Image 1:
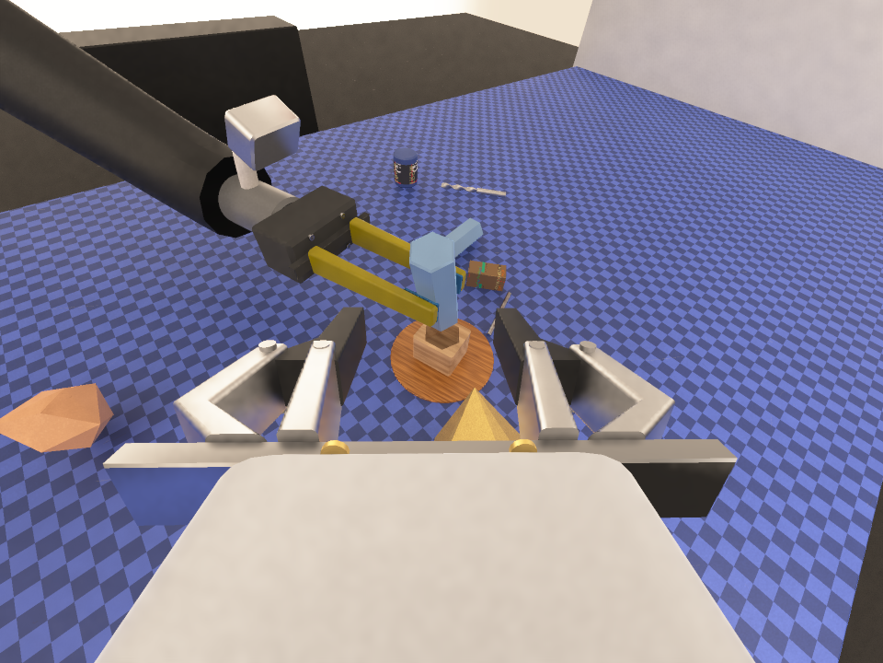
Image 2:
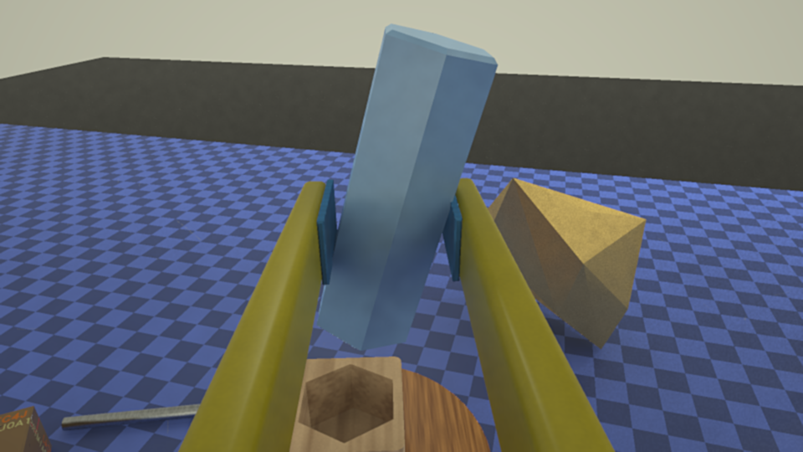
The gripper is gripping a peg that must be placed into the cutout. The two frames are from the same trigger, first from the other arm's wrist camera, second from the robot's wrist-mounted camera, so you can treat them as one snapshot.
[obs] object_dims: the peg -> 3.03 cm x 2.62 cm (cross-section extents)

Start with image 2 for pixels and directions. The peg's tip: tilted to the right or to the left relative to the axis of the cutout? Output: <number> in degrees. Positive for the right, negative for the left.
-15.5
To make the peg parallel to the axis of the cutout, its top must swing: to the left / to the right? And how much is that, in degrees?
15.5 degrees left
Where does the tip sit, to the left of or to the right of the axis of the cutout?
Right
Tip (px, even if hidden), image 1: (441, 315)
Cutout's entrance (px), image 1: (442, 333)
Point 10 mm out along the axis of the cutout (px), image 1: (443, 326)
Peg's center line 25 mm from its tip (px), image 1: (439, 299)
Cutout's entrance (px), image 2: (347, 400)
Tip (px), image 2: (361, 321)
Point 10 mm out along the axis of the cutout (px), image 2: (345, 376)
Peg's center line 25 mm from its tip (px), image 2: (381, 250)
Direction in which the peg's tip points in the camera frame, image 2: [-0.26, 0.87, 0.42]
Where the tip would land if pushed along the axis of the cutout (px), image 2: (366, 398)
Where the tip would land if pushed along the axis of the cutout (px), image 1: (439, 338)
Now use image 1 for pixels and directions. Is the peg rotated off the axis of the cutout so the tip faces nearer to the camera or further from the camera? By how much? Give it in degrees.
14.2 degrees further
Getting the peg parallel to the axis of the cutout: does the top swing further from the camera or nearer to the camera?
Further
